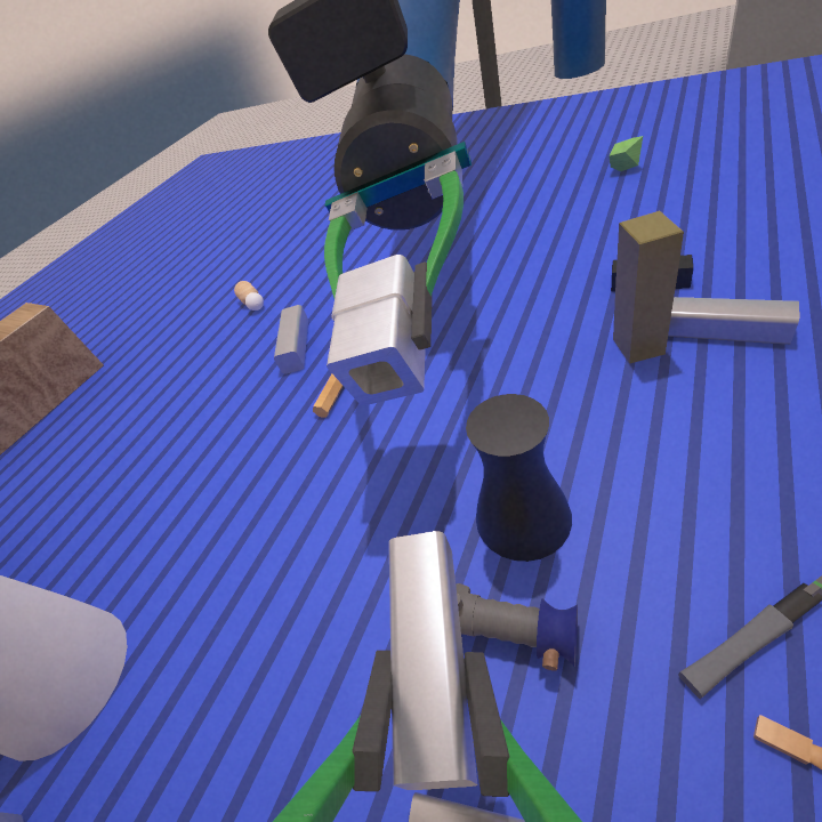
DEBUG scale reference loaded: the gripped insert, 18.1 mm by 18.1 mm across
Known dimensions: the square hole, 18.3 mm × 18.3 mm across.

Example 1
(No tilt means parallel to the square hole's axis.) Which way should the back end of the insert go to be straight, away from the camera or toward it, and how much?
Away from the camera, 8 degrees.
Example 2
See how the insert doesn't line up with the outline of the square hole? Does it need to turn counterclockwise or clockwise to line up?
counterclockwise
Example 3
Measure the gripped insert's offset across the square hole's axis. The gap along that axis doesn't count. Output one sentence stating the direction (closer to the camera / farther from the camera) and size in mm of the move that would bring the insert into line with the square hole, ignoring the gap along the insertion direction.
Move it 5 mm farther from the camera.
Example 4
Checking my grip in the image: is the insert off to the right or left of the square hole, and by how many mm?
Right, 20 mm
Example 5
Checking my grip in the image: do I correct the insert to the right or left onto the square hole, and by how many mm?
Left, 20 mm
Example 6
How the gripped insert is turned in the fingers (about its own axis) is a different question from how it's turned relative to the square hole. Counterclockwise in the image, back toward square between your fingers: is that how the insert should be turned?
No
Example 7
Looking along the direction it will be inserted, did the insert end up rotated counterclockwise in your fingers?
Yes
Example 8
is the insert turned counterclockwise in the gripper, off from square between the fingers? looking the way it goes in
yes
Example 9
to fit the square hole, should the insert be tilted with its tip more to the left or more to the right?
right
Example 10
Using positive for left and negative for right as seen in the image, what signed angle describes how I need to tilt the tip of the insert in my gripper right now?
-4°
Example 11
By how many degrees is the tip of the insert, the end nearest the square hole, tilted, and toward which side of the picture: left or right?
4° to the left
